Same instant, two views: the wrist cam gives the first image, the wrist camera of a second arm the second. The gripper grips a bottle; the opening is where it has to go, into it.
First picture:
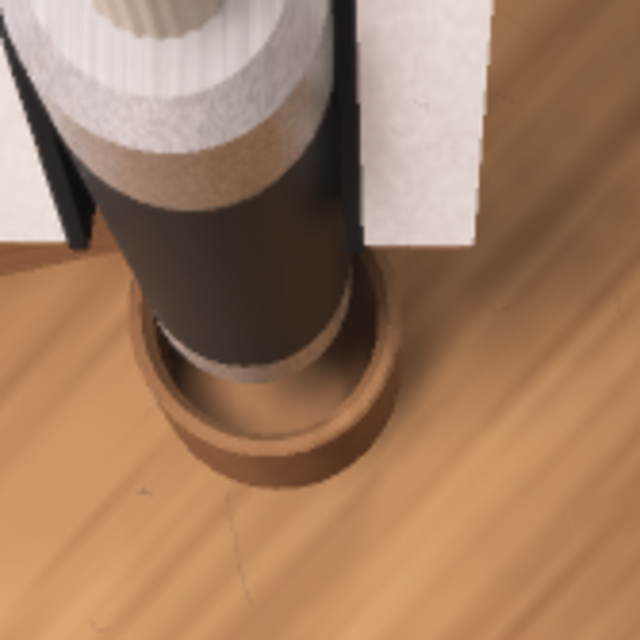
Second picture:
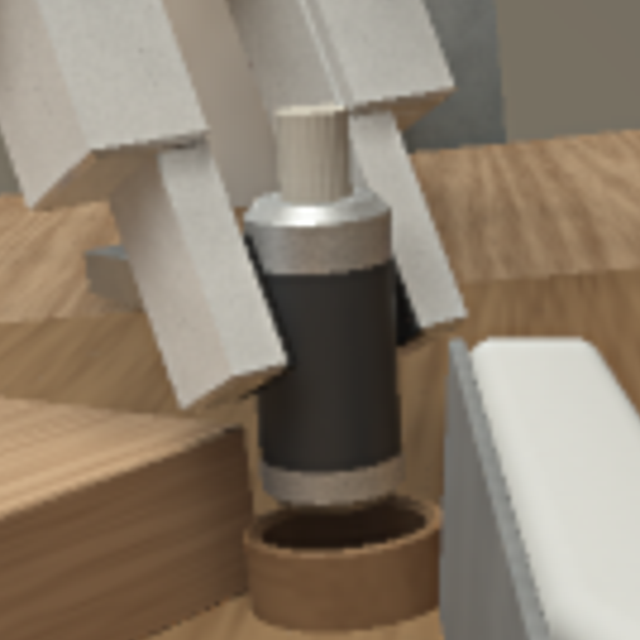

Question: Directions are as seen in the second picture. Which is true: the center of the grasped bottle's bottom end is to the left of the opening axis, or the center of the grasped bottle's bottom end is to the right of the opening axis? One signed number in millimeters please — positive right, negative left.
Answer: -1.0

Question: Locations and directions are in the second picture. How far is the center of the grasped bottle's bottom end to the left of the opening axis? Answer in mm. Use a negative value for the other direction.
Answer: 1.0

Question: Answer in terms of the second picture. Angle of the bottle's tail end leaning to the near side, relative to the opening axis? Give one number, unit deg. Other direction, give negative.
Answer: 2

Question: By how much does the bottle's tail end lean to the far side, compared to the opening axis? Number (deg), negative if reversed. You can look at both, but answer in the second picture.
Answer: -2

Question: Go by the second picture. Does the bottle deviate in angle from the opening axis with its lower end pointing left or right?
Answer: left

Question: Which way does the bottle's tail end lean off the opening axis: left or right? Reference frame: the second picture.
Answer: right

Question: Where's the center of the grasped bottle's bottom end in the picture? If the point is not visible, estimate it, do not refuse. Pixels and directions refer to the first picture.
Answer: (252, 285)

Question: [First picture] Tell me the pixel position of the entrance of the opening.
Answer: (264, 313)

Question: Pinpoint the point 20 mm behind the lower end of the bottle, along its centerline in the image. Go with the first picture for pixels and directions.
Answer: (219, 171)

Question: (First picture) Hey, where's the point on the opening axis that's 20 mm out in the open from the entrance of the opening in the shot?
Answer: (234, 197)

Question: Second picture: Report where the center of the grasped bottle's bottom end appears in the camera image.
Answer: (333, 494)

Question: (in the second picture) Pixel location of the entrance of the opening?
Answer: (343, 522)

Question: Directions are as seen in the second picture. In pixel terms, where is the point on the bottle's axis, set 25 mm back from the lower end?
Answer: (323, 324)

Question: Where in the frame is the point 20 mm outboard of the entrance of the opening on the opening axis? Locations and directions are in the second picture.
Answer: (329, 387)

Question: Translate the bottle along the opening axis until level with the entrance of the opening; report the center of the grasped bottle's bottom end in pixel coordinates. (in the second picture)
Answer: (336, 522)

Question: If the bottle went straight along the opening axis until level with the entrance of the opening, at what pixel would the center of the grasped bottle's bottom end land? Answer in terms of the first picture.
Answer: (257, 306)
